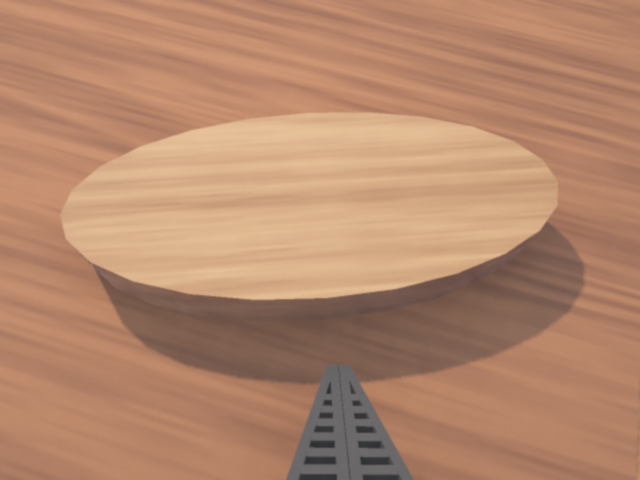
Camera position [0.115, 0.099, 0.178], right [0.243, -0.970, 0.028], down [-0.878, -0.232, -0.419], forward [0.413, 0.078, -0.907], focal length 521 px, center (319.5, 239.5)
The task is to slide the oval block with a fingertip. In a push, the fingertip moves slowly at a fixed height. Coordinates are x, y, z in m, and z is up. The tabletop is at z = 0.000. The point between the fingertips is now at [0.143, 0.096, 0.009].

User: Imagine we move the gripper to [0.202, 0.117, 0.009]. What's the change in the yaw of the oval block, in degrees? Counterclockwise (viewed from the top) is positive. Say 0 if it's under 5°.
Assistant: 0
